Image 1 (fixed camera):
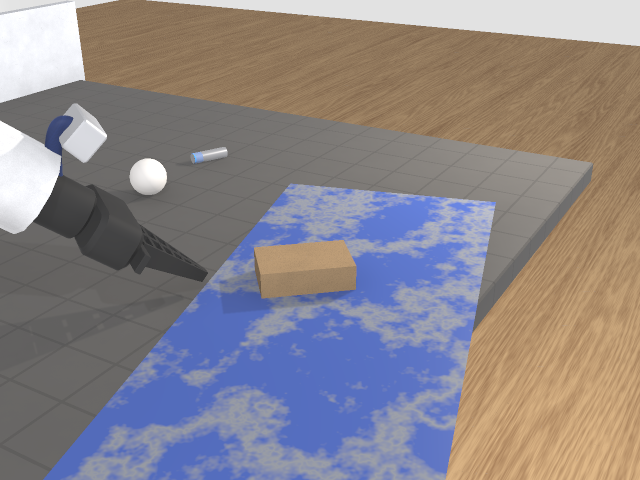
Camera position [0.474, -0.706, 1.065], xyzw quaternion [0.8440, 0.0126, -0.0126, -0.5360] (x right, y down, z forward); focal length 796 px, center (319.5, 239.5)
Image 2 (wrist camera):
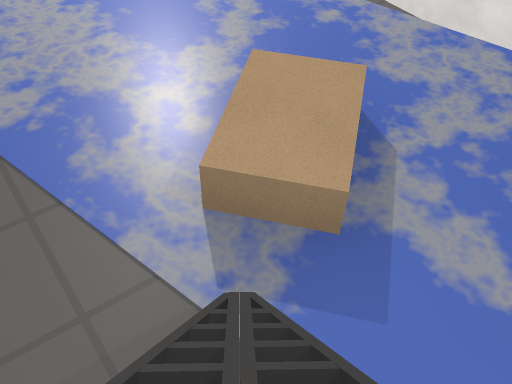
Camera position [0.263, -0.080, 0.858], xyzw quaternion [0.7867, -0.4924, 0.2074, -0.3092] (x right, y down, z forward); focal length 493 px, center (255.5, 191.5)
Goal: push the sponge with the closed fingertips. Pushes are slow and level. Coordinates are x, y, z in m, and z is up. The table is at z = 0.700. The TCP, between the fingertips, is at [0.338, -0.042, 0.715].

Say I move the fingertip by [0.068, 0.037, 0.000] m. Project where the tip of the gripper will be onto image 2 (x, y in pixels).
[234, 150]

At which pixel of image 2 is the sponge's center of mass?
[291, 131]

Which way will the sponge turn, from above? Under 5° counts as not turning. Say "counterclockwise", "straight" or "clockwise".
clockwise

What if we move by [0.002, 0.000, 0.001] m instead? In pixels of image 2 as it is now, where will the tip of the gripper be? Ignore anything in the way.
[241, 302]

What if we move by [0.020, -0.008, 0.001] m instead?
[286, 270]
